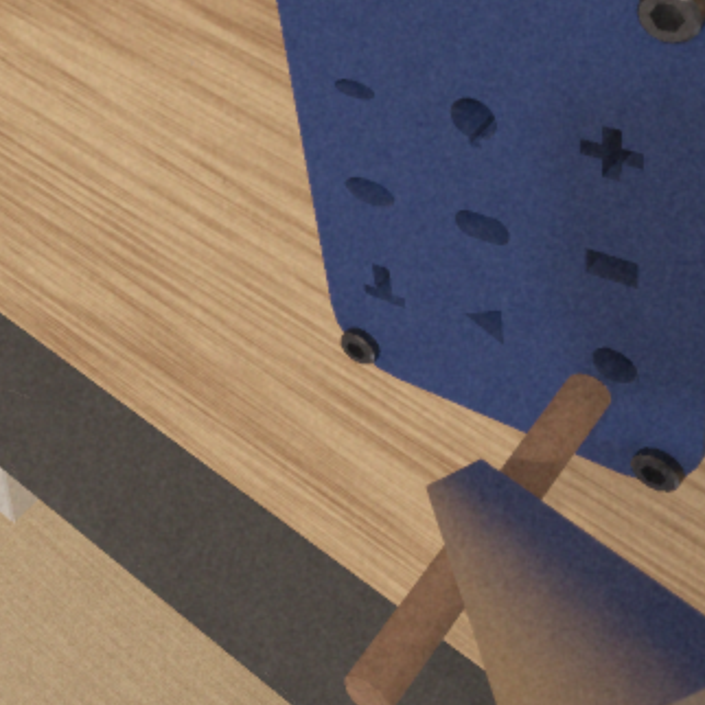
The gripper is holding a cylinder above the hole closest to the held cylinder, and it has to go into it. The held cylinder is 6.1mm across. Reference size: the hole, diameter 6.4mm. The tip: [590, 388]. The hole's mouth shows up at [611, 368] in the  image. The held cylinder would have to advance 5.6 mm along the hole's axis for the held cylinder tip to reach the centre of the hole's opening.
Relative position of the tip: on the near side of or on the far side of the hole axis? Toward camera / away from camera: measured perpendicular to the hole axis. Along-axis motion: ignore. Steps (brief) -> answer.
Tip at [590, 388], hole at [611, 368]
Gap along the axis ≈ 5.6 mm
Pushed straight in, it lands at [611, 362]
Its miss has a component of 4.4 px to the near side
Scale that way ≈ 4.57 px/mm
Offset = 4.4 / 4.57 = 1.0 mm
So: near side
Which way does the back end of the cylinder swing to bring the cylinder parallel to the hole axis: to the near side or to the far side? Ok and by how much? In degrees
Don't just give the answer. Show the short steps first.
Tip at [590, 388]
50 mm back along its center line: [394, 657]
If it were straight, that would be at [379, 651]
The difference has a component of 4.8 px to the near side
At about 3.33 px/mm, that's 4.8 / 3.33 = 1.4 mm
Its back end leans asin(1.4 / 50) = 2° that way, so its tip points to the far side
So: 2° to the far side
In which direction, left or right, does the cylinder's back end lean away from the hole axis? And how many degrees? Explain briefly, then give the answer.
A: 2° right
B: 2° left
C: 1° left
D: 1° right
Tip at [590, 388]
50 mm back along its center line: [394, 657]
If it were straight, that would be at [379, 651]
The difference has a component of 16.4 px right
At about 9.13 px/mm, that's 16.4 / 9.13 = 1.8 mm
Its back end leans asin(1.8 / 50) = 2° that way, so its tip points left
So: A
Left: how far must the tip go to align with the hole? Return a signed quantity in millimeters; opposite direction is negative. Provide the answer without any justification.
-0.5
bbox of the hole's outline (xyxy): [589, 350, 634, 386]
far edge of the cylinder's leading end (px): [583, 396]
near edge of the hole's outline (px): [620, 357]
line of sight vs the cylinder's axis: 51°
